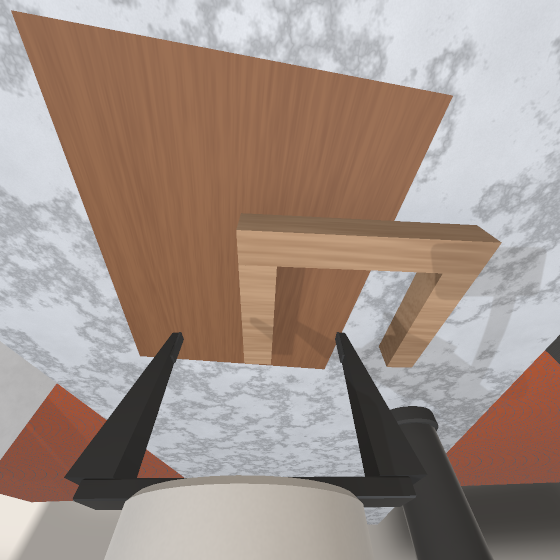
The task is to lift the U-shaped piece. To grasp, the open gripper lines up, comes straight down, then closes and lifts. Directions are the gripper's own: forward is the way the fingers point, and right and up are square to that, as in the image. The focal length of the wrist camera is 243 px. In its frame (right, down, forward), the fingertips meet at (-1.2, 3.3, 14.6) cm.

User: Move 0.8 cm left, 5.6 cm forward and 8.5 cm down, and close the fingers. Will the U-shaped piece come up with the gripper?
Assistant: Yes.

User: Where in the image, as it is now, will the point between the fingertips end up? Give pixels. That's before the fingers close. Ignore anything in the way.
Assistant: (258, 344)

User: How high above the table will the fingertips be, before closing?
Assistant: 1.2 cm

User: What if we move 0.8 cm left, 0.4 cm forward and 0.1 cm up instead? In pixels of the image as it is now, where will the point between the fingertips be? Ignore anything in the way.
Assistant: (246, 329)

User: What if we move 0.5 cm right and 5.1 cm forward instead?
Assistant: (269, 281)
